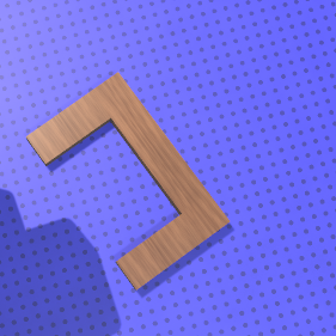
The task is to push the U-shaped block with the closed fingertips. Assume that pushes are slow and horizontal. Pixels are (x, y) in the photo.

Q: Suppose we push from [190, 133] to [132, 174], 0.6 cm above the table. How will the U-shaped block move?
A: It slides along with almost no turn.

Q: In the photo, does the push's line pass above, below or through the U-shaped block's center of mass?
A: Through it

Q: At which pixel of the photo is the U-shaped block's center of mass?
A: [137, 172]
